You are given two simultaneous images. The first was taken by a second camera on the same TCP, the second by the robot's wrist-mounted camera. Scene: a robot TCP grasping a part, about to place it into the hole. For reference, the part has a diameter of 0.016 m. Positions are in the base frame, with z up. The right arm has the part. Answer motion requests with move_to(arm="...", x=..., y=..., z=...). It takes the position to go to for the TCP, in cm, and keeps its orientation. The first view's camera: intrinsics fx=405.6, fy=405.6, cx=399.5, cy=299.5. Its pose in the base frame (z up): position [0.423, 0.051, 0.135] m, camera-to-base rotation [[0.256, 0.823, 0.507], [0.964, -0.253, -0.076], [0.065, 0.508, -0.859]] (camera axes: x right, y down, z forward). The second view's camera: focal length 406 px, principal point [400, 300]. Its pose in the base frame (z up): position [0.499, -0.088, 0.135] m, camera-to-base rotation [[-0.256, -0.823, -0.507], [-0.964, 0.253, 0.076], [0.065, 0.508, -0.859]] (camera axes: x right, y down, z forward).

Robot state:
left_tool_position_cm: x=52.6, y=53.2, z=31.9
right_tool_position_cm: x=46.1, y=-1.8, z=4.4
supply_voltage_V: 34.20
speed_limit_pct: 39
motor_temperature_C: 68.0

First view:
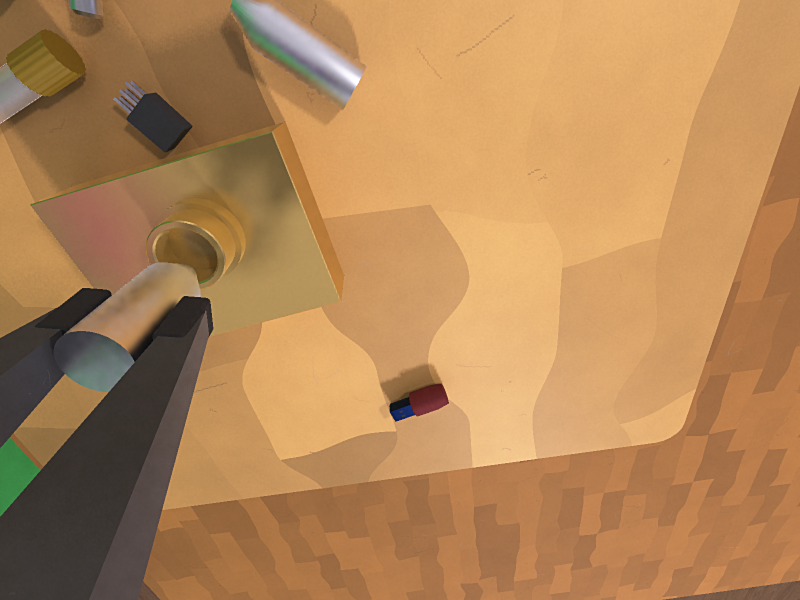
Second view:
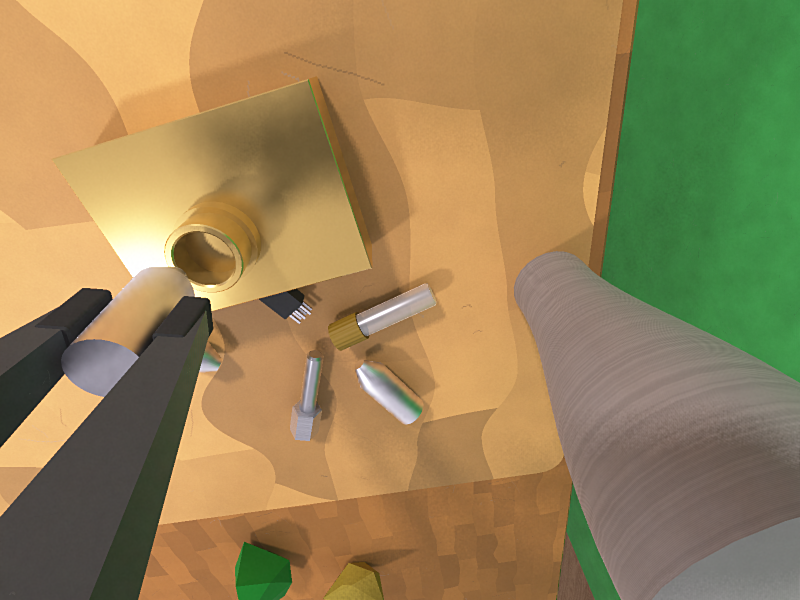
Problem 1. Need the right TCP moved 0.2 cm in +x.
move_to(arm="right", x=46.3, y=-1.8, z=4.4)
